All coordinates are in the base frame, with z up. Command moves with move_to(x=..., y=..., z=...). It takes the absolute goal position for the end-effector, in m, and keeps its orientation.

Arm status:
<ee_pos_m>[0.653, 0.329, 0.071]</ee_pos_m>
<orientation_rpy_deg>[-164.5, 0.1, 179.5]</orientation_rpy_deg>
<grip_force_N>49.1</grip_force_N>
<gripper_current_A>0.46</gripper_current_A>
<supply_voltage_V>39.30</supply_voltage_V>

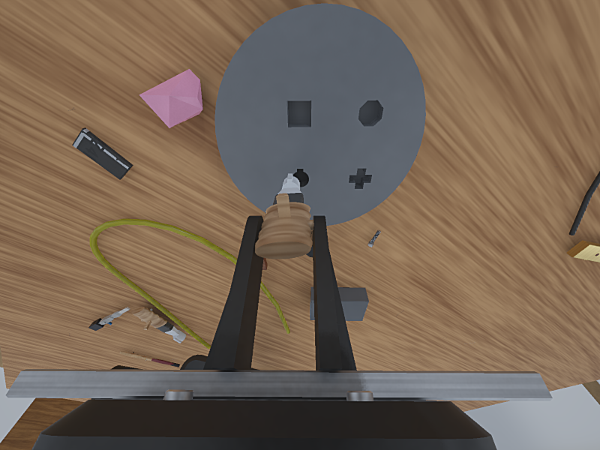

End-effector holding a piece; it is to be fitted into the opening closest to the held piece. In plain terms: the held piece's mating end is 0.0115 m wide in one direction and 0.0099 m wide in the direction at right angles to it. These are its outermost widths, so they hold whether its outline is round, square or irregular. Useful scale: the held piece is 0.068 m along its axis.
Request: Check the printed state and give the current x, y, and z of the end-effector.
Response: [0.653, 0.329, 0.071]
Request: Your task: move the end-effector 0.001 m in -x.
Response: move_to(x=0.652, y=0.329, z=0.071)
